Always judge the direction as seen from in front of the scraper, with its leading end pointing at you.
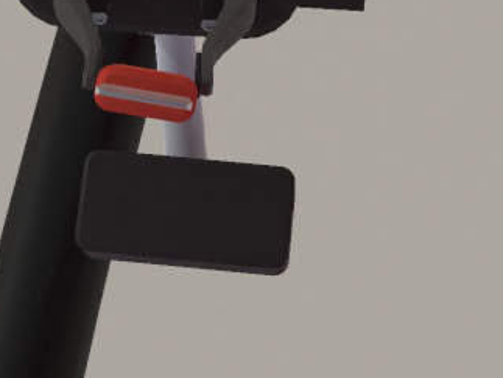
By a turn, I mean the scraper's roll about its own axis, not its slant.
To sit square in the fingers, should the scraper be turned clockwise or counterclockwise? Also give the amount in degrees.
Counterclockwise, 6°
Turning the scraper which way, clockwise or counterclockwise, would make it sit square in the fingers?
Counterclockwise
